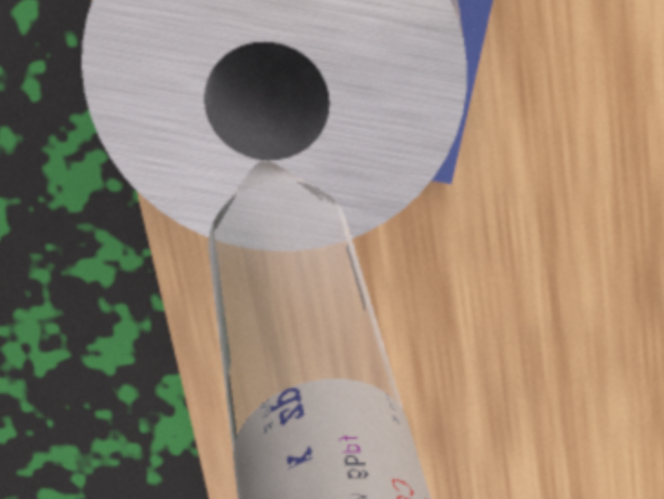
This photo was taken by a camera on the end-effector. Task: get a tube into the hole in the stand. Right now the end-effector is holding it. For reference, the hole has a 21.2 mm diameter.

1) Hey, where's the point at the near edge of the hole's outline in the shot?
(284, 44)
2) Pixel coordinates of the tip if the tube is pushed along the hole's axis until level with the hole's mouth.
(284, 109)
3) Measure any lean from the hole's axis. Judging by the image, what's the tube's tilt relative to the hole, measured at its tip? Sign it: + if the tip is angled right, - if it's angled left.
-15°
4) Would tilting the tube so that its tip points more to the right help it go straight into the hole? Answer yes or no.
yes
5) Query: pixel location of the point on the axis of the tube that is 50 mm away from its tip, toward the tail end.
(314, 410)
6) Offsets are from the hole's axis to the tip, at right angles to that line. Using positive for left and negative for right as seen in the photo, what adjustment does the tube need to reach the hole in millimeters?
+3 mm
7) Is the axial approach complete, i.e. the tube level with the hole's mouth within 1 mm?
No
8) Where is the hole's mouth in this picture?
(266, 102)
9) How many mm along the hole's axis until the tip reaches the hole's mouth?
28 mm
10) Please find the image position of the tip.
(265, 174)
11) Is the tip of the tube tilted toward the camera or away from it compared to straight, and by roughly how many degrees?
Toward the camera, 4°
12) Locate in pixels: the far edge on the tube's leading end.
(260, 188)
